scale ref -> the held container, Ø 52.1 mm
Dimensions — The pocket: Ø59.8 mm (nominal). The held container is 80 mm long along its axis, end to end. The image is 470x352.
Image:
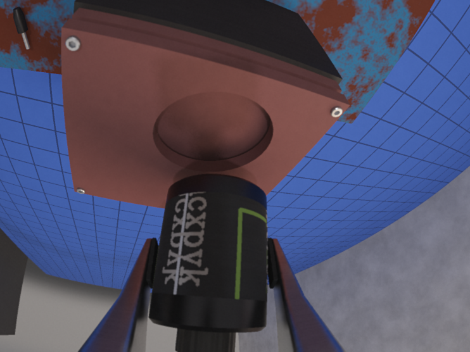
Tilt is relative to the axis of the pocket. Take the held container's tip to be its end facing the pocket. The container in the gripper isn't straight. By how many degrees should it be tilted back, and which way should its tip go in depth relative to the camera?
3°, tip away from the camera
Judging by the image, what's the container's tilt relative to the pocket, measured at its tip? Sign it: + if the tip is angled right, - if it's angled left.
6°
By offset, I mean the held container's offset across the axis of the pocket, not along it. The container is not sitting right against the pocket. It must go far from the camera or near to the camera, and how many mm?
Near to the camera, by 26.0 mm.
